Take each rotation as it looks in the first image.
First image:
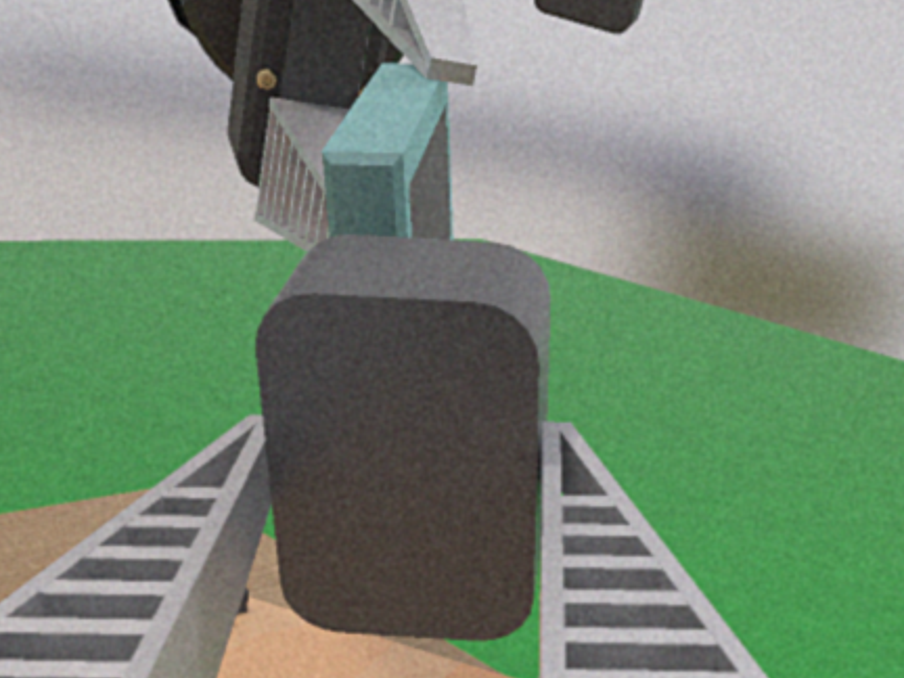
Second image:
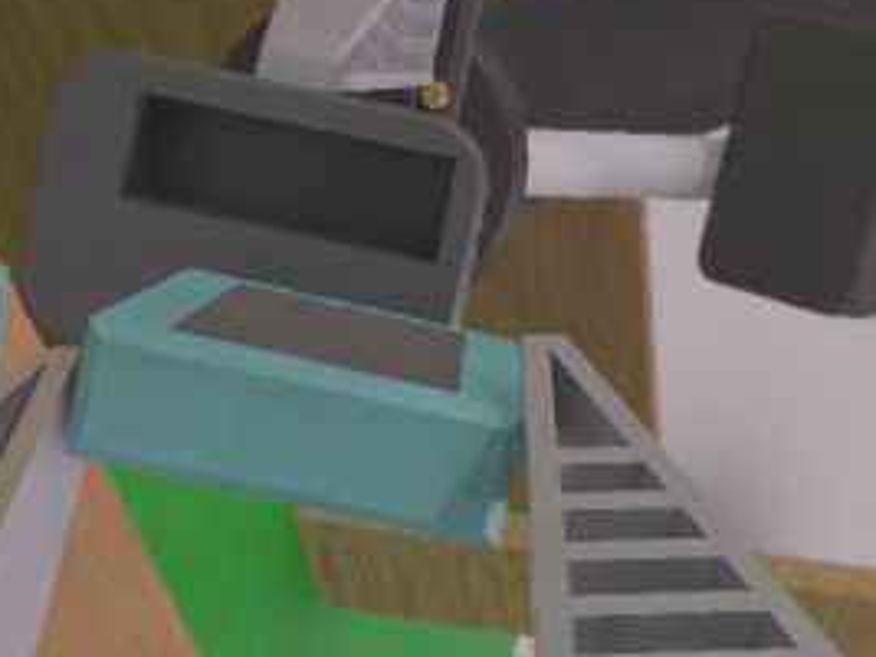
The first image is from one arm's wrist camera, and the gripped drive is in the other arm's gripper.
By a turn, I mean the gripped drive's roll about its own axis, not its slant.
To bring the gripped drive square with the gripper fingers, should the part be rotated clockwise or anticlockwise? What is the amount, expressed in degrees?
14.2° clockwise
